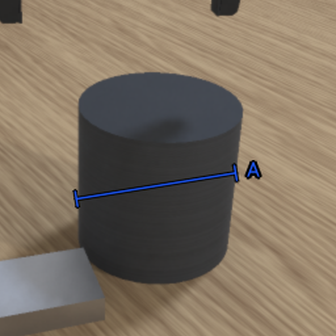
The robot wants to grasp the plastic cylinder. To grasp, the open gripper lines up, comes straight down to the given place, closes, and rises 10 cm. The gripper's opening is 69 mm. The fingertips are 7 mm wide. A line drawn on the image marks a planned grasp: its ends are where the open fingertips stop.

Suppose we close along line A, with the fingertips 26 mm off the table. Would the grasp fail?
No
